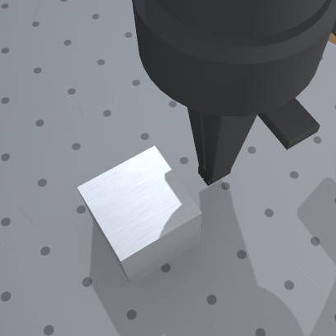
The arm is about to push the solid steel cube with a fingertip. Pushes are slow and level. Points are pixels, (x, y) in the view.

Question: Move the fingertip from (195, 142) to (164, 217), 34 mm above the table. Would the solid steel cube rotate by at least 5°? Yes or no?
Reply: Yes
